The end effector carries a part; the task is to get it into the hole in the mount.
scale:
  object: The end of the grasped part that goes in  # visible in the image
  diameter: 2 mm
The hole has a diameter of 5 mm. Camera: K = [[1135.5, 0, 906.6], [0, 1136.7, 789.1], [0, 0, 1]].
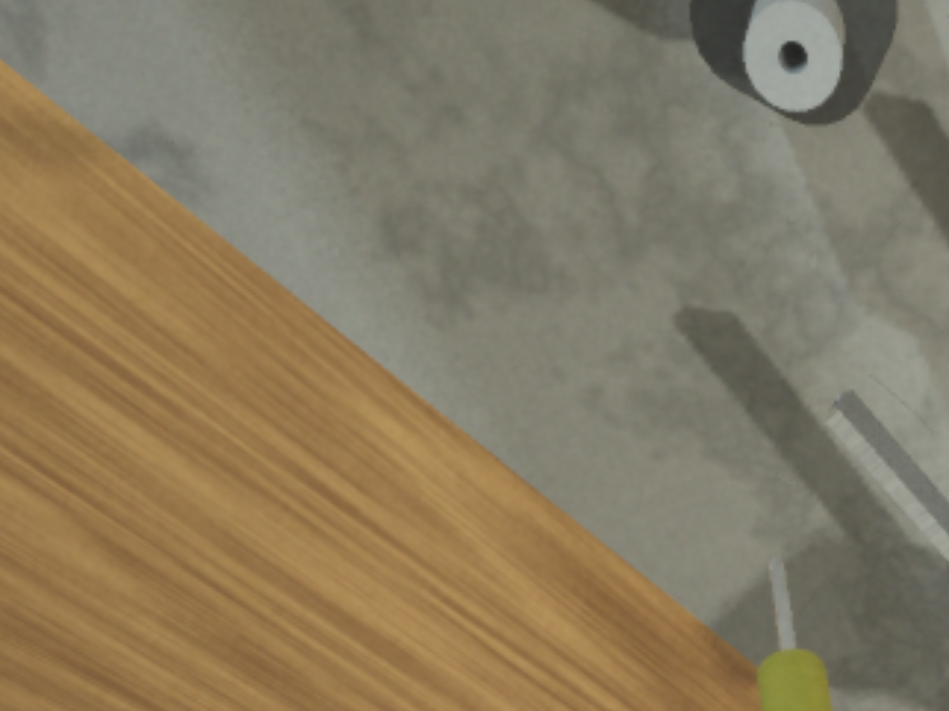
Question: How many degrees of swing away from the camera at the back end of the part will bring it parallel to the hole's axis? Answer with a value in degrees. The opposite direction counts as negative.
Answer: 4
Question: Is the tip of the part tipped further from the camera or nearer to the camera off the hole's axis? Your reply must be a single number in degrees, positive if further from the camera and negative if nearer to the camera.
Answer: 4
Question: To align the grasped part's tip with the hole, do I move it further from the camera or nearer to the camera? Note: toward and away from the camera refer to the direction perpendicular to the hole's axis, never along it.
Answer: nearer
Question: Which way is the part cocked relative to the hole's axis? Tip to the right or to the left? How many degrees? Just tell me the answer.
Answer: 8° left
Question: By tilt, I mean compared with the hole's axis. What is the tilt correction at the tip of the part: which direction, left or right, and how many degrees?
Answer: Right, 8°
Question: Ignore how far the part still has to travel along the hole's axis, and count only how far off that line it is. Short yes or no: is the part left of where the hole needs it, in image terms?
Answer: No
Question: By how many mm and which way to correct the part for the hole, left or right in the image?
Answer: 7.9 mm left
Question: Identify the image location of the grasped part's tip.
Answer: [775, 553]
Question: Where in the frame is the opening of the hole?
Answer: [793, 57]
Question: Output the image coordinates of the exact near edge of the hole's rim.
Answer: [795, 41]
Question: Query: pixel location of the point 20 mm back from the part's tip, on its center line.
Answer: [787, 643]
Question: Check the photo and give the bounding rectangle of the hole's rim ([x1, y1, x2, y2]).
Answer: [778, 40, 807, 74]
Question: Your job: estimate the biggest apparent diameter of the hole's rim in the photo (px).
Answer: 34
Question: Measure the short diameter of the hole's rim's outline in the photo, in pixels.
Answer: 29
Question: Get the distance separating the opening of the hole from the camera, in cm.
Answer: 22.8 cm
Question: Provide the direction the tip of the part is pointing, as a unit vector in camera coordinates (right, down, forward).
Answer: [-0.16, -0.73, 0.66]
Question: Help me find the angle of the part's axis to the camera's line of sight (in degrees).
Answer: 36
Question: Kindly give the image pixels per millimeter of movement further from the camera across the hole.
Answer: 6.7
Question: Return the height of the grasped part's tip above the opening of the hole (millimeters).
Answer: 85.0
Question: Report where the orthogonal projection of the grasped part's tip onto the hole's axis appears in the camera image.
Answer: [748, 304]
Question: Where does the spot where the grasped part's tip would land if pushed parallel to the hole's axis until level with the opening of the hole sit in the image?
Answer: [807, 276]
